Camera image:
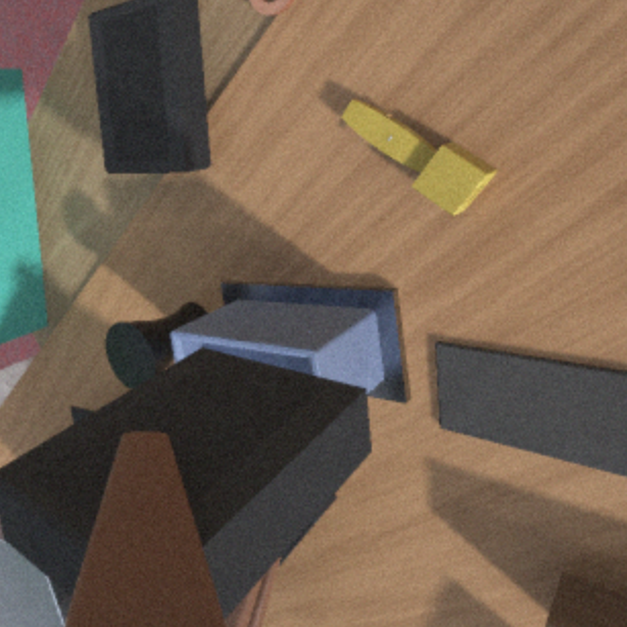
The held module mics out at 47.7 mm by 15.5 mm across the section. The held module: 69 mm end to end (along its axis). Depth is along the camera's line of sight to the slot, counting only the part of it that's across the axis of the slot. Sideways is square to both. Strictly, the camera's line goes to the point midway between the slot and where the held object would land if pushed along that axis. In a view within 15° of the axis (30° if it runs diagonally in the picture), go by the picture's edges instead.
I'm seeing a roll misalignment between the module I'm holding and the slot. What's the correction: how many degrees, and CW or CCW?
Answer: 4° CCW
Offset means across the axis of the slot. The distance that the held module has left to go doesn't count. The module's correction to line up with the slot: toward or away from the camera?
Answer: Away
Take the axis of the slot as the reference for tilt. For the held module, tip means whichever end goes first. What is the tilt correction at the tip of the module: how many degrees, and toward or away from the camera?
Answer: 2° away from the camera
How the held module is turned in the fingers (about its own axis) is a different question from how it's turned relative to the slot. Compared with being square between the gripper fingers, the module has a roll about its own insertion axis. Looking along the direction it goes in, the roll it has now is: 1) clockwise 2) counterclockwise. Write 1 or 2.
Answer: 2
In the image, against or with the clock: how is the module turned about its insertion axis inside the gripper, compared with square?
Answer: against the clock
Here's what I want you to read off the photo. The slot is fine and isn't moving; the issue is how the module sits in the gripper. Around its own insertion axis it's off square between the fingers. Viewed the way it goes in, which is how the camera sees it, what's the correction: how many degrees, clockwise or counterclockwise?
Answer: 9 degrees clockwise
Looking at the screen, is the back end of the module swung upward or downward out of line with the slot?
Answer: downward
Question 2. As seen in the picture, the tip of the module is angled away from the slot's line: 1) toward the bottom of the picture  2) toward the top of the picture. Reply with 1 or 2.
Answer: 2
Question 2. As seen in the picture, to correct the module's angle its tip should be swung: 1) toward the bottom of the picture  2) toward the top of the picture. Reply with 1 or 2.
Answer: 1
